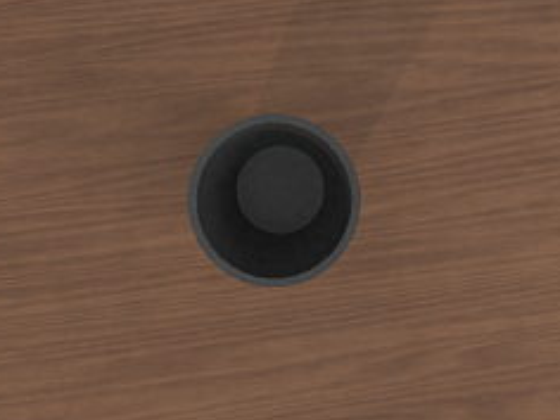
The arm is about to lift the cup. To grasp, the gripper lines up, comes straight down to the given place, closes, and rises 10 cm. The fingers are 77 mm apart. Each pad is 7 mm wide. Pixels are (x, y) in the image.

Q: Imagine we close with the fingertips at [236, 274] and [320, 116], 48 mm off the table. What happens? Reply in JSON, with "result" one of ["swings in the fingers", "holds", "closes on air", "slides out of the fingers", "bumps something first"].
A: {"result": "holds"}
